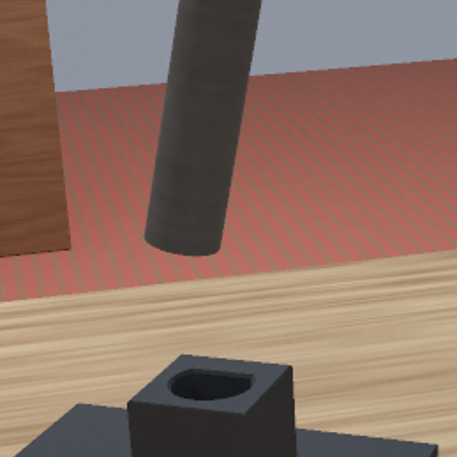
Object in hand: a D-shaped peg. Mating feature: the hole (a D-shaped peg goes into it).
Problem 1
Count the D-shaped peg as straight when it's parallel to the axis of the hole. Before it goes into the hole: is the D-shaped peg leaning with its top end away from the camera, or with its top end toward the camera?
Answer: toward
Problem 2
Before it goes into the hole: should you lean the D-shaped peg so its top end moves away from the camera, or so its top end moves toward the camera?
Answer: away
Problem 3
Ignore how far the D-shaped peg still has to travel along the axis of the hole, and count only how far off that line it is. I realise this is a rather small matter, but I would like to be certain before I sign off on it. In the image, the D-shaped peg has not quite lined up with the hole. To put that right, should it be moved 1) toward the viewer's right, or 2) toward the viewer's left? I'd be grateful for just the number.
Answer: 1
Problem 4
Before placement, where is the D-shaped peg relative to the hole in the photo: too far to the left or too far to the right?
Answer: It's too far to the left.
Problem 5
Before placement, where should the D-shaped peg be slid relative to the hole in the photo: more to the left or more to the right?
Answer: It should be slid more to the right.
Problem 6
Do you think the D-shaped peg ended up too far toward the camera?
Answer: Yes
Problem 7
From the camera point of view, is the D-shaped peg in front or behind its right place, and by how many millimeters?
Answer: In front, 9 mm
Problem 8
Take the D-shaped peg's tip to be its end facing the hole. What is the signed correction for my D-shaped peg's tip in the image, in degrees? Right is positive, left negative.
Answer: 13°
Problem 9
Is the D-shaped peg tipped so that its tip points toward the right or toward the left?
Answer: Its tip points toward the left.
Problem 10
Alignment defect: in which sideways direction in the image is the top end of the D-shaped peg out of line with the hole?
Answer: Right
